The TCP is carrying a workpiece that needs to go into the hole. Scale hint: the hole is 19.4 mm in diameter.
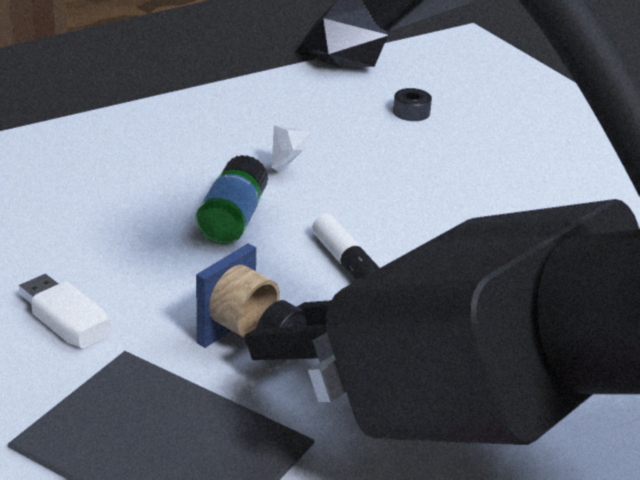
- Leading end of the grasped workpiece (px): (273, 324)
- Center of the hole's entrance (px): (259, 309)
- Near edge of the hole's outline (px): (246, 302)
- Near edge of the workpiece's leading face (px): (260, 316)
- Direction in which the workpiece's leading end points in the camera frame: [-0.74, -0.38, 0.56]
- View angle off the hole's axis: 59°
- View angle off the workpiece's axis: 56°
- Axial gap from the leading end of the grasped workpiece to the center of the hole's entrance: 0.79 cm
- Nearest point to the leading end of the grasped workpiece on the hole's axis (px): (275, 318)
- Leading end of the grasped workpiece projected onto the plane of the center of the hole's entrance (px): (256, 314)

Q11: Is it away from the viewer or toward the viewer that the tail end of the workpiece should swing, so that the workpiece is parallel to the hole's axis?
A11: Away

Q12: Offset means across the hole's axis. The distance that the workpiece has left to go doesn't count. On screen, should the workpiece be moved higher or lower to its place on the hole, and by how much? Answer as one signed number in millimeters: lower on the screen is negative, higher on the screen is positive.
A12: +2.1 mm

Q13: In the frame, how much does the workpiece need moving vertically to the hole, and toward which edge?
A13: 2.1 mm, toward the top edge
